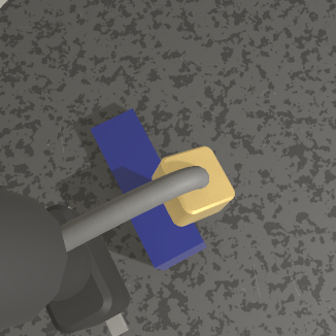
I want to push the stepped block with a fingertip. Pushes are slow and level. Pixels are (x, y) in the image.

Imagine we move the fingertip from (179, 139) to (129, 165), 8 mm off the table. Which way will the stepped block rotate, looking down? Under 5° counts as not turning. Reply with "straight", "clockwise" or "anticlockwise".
anticlockwise
